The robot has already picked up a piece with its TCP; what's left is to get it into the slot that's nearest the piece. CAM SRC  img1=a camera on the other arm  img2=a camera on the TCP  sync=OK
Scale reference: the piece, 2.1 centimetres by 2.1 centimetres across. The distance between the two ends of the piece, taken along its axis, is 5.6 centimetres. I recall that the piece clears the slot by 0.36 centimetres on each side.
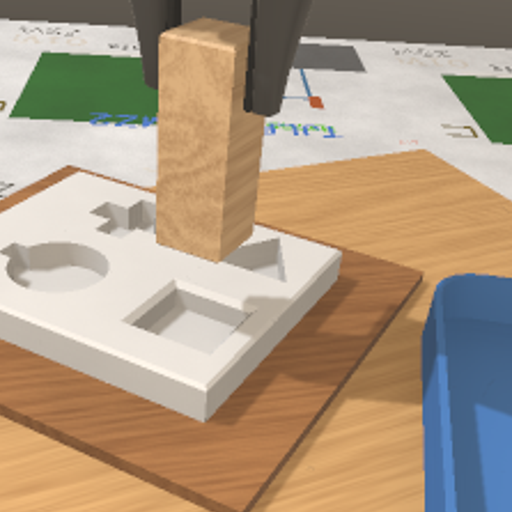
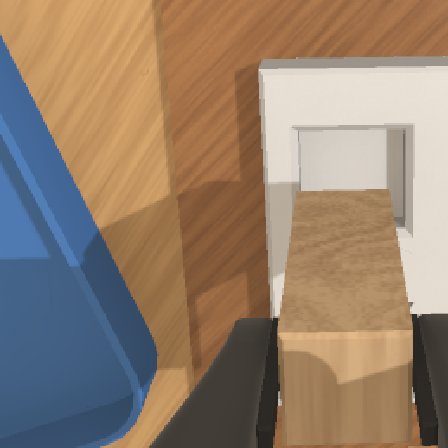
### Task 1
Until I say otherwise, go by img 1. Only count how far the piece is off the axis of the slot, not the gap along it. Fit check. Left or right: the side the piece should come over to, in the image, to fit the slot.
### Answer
Left
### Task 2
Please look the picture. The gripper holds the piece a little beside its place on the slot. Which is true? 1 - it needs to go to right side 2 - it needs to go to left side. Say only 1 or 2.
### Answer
2
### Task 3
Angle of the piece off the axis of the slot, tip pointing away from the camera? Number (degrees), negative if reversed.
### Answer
0
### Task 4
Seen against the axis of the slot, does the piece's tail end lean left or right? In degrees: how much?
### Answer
0°
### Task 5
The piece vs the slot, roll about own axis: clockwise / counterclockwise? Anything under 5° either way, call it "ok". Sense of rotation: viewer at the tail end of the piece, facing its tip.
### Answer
ok
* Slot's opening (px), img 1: (191, 314)
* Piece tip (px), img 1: (204, 241)
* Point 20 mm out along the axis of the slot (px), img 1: (194, 256)
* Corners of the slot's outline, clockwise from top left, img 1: (129, 320), (176, 282), (251, 308), (208, 349)
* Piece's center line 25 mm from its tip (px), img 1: (210, 156)
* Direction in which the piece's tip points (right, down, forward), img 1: [-0.05, 0.74, 0.67]
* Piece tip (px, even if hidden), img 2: (343, 231)
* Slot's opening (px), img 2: (352, 183)
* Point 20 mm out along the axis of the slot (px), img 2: (354, 216)
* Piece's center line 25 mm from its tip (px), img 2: (344, 288)
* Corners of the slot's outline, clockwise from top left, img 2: (297, 133), (406, 131), (405, 231), (300, 233)
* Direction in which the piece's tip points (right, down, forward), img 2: [-0.02, -0.29, 0.96]
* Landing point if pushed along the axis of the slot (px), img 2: (342, 187)
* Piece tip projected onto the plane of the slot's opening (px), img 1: (200, 315)
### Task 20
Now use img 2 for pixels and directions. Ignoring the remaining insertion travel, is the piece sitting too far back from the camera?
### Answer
Yes.
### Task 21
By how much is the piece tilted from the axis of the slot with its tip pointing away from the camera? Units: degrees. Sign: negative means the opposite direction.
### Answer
0
